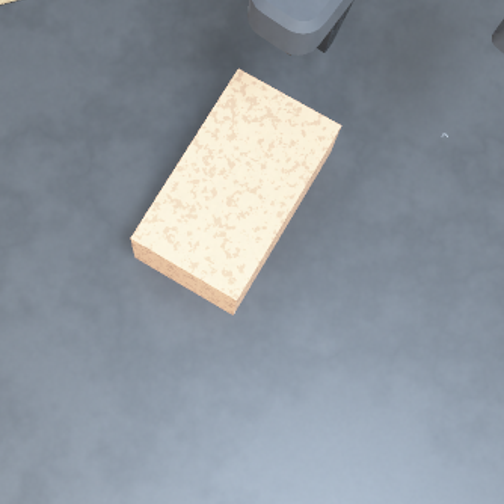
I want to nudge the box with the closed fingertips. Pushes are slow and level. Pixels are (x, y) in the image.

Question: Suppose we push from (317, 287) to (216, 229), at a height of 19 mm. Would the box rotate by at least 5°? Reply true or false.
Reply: true
